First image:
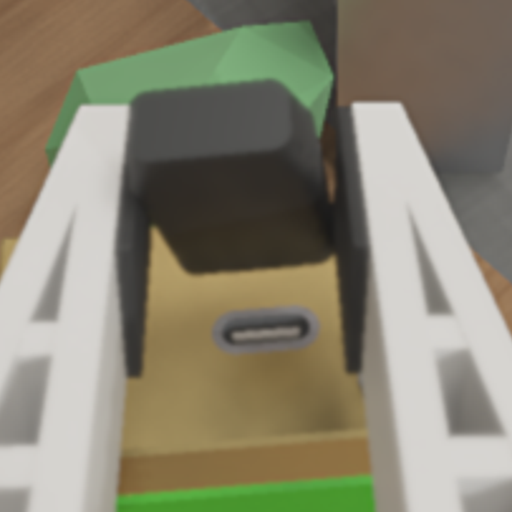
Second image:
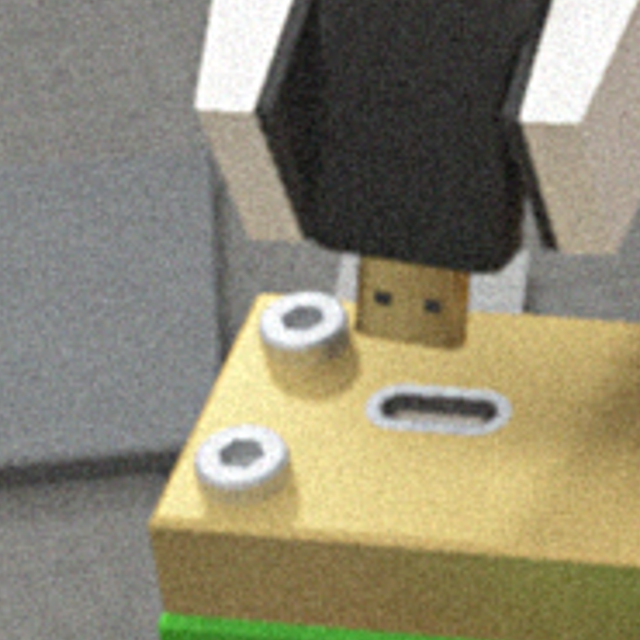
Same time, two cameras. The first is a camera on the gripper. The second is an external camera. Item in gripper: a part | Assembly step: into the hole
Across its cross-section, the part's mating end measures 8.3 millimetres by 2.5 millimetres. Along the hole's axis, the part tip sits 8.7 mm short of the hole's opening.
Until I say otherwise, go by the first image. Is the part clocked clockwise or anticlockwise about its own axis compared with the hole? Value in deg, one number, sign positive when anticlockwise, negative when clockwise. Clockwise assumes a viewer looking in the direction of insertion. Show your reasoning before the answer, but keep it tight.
Across its tip, its midline runs from x=223, y=262 to x=307, y=255
Matched to the hole, that would run from x=224, y=263 to x=307, y=254
So it's rolled about 2° clockwise
Final answer: -2

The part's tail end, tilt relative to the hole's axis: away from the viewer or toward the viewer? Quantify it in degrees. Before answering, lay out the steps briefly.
If it were straight, the part would be seen about 35° from end-on
It's seen about 19° from end-on
Its tail end leans 35 - 19 = 16° toward the viewer, so its tip points away from the viewer
Final answer: Toward, 16°

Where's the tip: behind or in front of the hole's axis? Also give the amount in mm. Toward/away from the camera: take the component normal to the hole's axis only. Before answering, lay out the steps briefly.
The first image: tip at x=265, y=259, hole at x=265, y=329
The second image: tip at x=409, y=338, hole at x=438, y=409
Let g be the gap along the axis, d the offset away from the first image's camera, and s the offset to the right in the first image
s ≈ 0.7 mm
In the first image it looks 6.8 mm out along the axis: 0.52 g + 0.85 d = 6.8
In the second image it looks 5.3 mm out along the axis: 0.78 g - 0.61 d + 0.18 s = 5.3
Solving: g = 8.7 mm, d = 2.7 mm
Final answer: Behind, 2.7 mm

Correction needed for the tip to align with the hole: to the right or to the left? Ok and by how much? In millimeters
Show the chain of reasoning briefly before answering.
Tip at x=265, y=259, hole at x=265, y=329
Gap along the axis ≈ 8.7 mm
Pushed straight in, it lands at x=270, y=307
Its miss has a component of 7.0 px to the right
Scale that way ≈ 9.86 px/mm
Offset = 7.0 / 9.86 = 0.7 mm
Final answer: Left, 0.7 mm

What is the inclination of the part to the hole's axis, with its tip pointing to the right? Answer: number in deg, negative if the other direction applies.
+5

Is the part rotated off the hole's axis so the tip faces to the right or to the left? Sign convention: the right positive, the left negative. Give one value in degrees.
+5
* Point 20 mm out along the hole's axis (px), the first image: x=253, y=211
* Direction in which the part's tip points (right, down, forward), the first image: [0.10, 0.35, 0.93]
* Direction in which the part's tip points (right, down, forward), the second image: [-0.12, 0.94, 0.33]
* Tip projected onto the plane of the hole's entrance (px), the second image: x=421, y=432

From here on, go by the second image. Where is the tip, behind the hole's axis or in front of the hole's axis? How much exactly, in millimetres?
In front, 2.3 mm

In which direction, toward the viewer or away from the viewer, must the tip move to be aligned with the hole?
Away
